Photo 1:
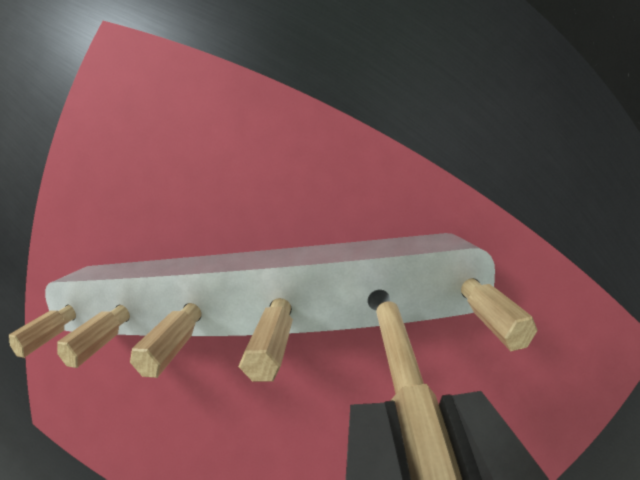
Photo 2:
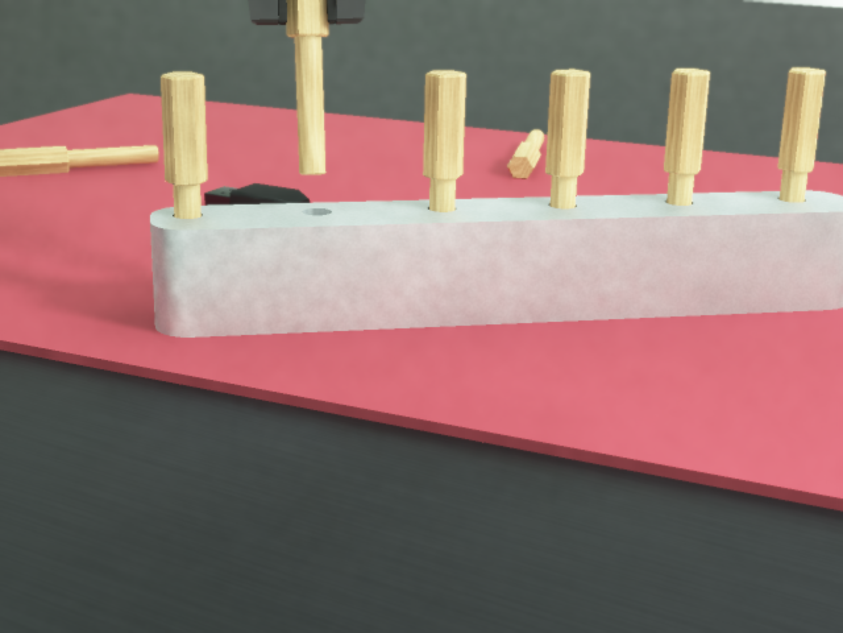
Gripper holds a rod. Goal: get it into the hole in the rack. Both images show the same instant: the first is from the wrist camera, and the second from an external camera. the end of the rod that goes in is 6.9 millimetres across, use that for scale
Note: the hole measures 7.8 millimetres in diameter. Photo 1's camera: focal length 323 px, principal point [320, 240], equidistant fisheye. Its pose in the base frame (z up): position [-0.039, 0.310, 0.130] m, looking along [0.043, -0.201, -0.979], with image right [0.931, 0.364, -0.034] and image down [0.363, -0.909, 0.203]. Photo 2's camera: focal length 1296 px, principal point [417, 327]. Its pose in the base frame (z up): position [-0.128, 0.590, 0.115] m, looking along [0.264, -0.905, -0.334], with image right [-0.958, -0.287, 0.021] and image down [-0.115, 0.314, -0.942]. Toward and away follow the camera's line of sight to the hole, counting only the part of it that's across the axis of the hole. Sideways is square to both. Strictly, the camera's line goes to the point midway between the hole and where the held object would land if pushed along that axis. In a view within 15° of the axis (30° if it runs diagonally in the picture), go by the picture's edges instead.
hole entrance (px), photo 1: [378, 300]
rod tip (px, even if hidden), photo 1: [387, 310]
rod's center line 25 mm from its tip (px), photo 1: [403, 366]
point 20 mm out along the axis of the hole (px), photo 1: [388, 326]
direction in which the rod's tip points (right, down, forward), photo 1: [0.01, -0.38, 0.92]
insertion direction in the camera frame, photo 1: [0.03, -0.20, 0.98]
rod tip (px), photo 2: [312, 174]
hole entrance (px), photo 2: [317, 211]
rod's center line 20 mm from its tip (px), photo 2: [309, 96]
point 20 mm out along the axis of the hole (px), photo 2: [316, 136]
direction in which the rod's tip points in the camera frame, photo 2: [0.02, 0.99, 0.15]
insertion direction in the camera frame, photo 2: [-0.02, 0.94, 0.33]
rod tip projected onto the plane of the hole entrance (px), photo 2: [312, 212]
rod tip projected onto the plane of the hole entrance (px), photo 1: [382, 297]

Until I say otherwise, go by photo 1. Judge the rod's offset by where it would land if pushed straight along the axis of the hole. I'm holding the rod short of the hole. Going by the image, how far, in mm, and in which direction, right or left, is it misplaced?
1.4 mm, right

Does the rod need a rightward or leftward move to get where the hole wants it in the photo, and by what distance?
Leftward, 1.4 mm

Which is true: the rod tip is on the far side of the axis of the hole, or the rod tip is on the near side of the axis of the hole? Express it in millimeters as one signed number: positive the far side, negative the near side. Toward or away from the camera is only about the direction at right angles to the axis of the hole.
-0.4

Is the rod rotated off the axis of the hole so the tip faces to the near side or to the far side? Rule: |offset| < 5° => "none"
near side

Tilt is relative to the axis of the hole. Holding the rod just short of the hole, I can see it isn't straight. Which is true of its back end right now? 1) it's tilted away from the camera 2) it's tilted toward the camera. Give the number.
1

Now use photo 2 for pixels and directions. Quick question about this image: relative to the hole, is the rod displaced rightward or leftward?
It's displaced leftward.

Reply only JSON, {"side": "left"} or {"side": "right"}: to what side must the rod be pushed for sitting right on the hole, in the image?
{"side": "right"}

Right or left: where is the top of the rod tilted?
left

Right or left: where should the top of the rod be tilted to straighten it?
right
